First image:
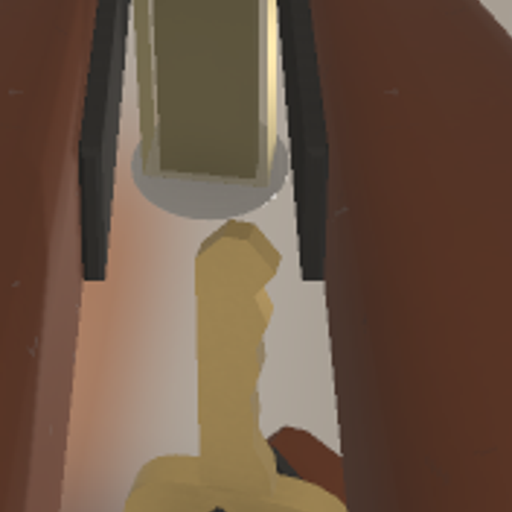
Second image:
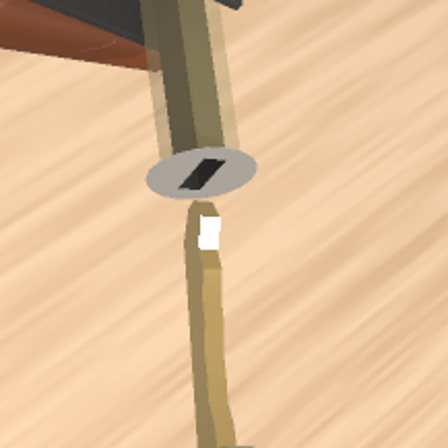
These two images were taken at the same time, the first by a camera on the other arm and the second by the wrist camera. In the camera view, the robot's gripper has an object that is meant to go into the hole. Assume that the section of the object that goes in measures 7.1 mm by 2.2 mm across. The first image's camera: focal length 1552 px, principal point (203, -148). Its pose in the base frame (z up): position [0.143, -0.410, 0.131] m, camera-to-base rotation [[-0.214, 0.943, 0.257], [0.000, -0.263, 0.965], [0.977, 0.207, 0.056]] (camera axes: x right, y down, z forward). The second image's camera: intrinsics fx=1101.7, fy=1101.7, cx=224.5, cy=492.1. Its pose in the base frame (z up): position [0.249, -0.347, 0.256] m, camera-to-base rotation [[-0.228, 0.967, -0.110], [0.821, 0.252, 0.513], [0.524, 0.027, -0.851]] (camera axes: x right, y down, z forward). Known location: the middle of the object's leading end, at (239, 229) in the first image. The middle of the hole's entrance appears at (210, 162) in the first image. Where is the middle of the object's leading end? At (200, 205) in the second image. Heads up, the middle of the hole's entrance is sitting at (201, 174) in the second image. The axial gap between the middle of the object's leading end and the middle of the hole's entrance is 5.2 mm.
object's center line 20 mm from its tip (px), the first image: (240, 405)
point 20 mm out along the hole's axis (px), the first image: (214, 331)
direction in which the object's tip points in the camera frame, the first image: [-0.01, -0.89, -0.46]
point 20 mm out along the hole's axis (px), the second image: (224, 338)
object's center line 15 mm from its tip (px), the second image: (209, 331)
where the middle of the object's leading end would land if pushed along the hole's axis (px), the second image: (194, 162)
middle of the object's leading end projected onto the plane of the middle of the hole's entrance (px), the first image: (238, 183)
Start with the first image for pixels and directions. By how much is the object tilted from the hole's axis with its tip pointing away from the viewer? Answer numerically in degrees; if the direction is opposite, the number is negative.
4
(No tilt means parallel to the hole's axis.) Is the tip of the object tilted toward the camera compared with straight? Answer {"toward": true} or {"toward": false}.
{"toward": false}
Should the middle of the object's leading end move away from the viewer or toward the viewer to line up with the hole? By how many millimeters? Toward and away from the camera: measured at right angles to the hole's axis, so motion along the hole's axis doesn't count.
2.5 mm away
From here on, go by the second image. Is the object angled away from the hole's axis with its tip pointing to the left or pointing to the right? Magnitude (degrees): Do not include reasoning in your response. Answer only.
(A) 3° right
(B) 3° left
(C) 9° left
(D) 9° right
A
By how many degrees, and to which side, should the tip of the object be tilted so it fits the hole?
3° to the left
